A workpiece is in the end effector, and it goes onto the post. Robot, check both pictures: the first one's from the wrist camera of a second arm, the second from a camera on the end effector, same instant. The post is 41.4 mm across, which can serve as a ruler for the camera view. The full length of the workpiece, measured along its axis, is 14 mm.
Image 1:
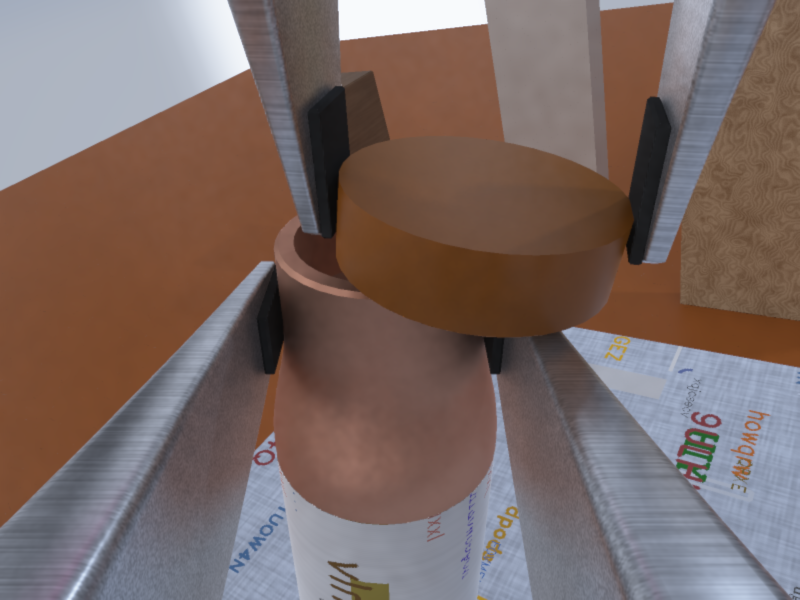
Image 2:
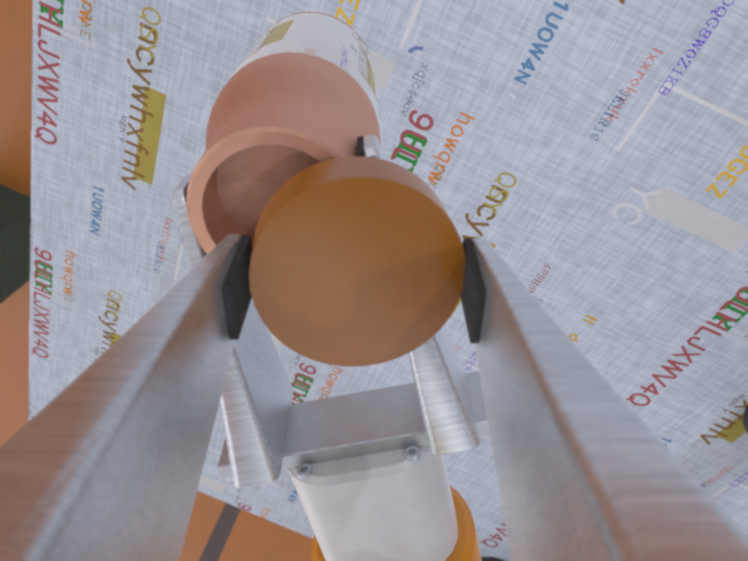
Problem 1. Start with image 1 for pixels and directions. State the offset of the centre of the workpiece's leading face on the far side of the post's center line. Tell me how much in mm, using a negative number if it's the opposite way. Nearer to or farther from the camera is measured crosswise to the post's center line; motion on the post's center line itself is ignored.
-11.6

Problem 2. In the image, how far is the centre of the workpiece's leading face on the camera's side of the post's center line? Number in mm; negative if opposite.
11.6

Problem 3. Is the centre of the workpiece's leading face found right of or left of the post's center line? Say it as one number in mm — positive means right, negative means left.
16.4

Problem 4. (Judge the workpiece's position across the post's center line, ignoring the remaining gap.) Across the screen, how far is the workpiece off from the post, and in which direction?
16.4 mm to the right

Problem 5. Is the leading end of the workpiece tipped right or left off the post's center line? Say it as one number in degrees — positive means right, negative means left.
-5

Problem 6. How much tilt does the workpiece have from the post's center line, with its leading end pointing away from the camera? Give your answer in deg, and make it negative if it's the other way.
-2

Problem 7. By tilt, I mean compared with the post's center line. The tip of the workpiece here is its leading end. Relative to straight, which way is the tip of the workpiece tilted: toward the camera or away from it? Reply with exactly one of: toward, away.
toward

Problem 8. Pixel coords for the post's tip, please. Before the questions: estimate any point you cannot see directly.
(382, 236)

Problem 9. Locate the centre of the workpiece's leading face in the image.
(472, 257)

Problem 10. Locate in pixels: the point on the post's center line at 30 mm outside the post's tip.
(379, 74)

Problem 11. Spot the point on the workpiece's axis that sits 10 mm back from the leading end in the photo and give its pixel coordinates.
(481, 204)

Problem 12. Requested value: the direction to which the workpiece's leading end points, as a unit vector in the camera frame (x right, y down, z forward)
[-0.09, 0.84, 0.54]

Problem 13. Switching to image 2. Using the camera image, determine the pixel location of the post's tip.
(276, 215)

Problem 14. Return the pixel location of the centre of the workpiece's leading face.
(354, 252)

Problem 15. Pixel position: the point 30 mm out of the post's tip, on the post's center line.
(257, 284)

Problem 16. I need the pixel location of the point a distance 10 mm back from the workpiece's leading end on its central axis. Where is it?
(358, 272)

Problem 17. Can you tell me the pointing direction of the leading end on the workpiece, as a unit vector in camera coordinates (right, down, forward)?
[-0.11, -0.49, 0.86]

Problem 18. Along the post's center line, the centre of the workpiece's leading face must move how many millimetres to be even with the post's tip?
2.4 mm

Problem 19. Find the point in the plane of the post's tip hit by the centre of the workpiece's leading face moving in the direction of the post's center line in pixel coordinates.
(354, 247)

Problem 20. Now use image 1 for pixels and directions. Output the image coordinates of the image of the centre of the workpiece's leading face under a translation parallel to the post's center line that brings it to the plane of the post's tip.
(471, 269)

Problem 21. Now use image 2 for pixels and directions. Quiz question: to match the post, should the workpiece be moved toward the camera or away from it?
Toward it

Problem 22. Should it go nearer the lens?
Yes

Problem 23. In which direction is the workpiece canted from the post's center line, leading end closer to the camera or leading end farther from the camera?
farther

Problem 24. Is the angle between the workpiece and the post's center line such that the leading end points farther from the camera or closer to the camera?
farther
